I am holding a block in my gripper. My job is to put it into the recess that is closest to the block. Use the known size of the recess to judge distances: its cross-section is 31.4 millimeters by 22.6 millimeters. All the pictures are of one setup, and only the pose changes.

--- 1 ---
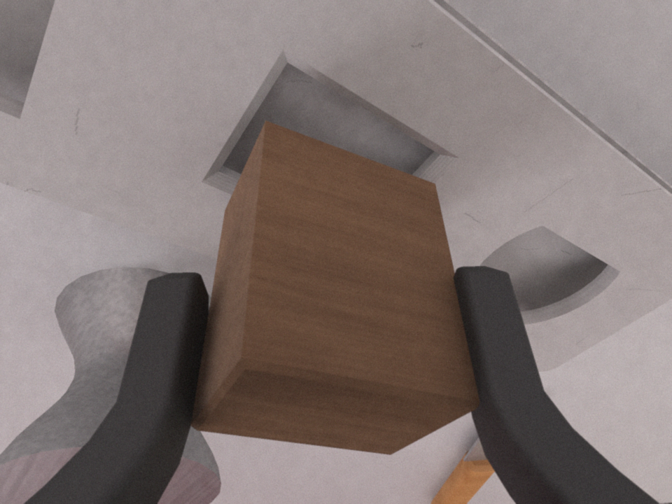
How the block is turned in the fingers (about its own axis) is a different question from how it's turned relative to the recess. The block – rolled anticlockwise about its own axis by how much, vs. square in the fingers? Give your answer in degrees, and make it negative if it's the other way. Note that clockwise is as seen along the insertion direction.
-26

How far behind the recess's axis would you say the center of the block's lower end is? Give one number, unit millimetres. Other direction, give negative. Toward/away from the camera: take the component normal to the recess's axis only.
2.2

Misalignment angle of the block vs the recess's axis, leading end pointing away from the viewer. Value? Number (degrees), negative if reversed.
-5

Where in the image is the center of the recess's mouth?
[332, 169]

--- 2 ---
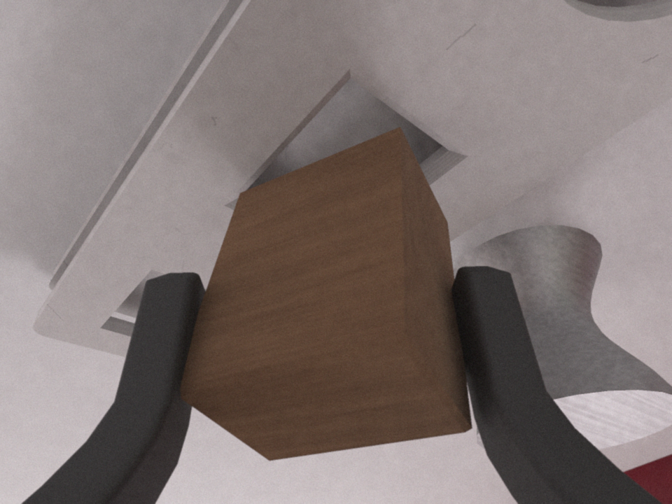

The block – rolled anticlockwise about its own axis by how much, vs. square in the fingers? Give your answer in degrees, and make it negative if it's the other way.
28

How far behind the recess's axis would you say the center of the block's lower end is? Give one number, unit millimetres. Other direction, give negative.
0.6

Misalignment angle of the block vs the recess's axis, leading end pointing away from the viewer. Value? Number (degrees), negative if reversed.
7

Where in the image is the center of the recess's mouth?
[341, 182]

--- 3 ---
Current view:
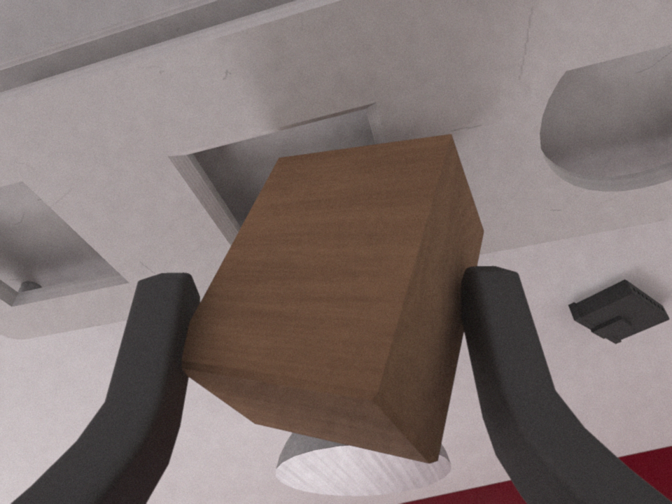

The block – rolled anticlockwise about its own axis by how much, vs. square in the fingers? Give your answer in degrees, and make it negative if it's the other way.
26

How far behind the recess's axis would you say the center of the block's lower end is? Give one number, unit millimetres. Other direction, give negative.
-4.1

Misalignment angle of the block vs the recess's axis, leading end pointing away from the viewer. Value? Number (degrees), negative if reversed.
-6

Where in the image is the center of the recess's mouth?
[295, 189]

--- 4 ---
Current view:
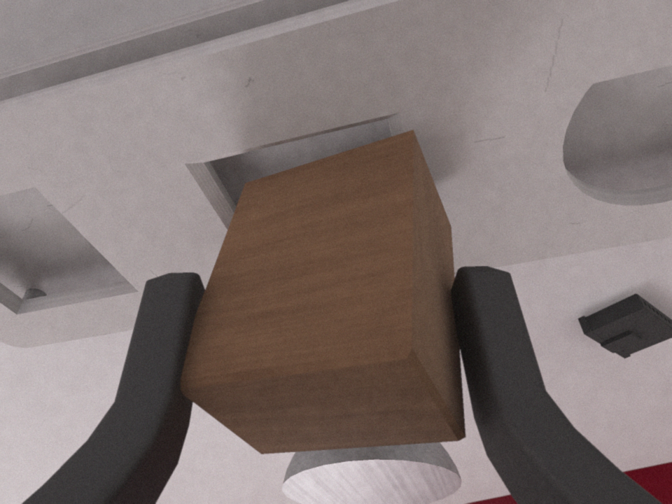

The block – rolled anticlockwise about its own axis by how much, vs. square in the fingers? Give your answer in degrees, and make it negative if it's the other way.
25

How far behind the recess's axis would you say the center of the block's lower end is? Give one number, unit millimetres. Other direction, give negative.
-1.4

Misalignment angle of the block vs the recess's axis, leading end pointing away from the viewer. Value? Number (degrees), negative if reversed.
2

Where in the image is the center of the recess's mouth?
[312, 199]

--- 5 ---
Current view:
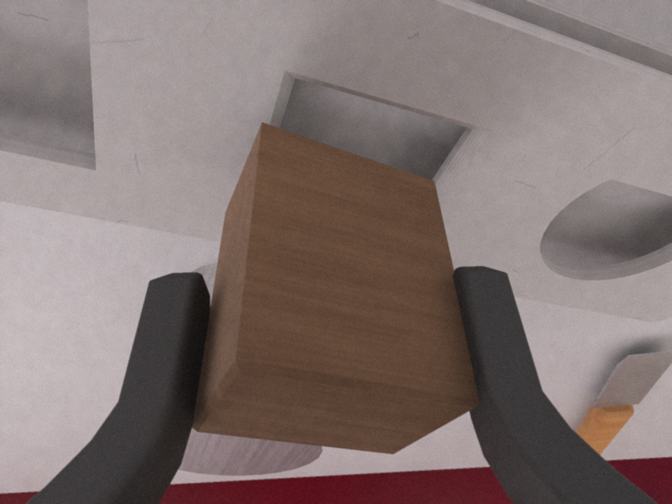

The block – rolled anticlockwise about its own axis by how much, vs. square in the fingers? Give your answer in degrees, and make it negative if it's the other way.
-25

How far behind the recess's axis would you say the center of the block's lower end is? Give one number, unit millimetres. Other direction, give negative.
0.3

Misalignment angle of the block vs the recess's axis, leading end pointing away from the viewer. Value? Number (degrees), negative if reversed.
0

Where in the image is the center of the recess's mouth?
[363, 163]

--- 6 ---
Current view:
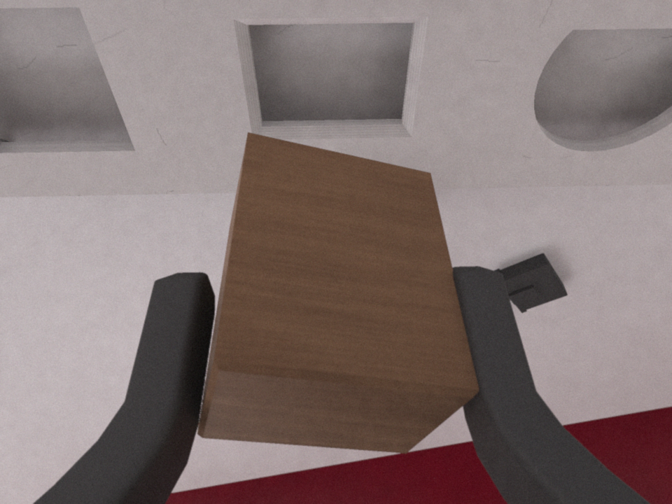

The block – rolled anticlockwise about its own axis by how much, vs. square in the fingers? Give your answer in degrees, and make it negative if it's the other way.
-17

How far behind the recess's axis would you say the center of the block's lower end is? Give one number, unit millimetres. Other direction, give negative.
3.8

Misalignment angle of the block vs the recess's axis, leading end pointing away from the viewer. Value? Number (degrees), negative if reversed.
0

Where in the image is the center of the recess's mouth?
[332, 84]

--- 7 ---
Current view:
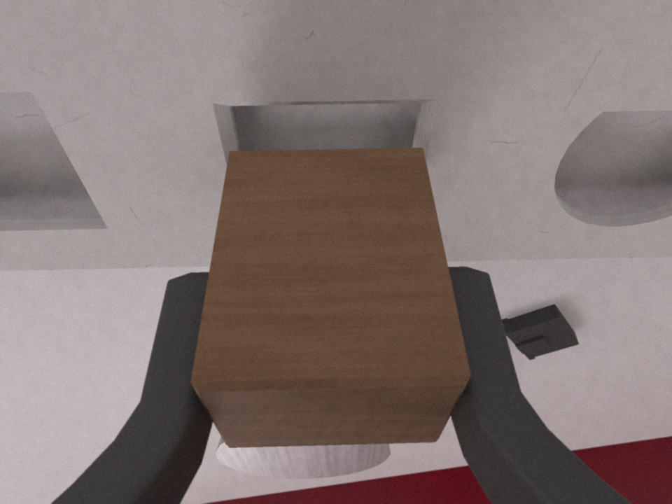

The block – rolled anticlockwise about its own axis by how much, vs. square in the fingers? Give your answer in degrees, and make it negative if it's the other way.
0

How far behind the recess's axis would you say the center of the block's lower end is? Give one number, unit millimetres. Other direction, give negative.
0.0

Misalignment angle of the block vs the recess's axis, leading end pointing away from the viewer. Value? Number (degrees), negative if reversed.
0

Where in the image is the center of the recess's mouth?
[326, 165]

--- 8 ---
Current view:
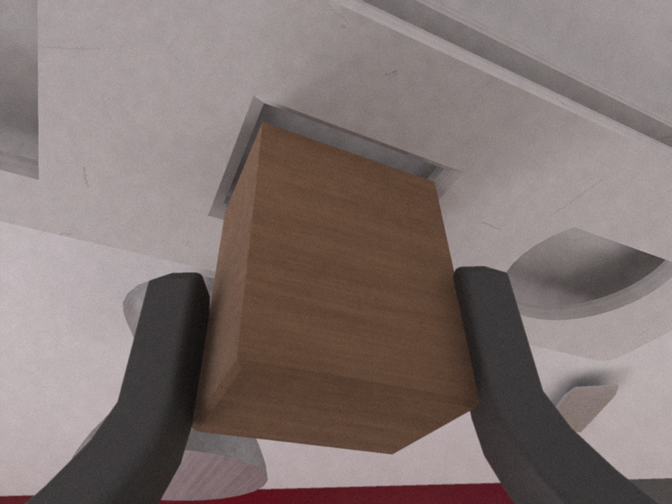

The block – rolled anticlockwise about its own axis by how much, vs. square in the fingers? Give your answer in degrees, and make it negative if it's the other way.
-25

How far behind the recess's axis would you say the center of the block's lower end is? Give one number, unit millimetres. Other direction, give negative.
-0.3

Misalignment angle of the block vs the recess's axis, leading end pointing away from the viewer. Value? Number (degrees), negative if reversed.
0

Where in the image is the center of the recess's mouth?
[330, 194]
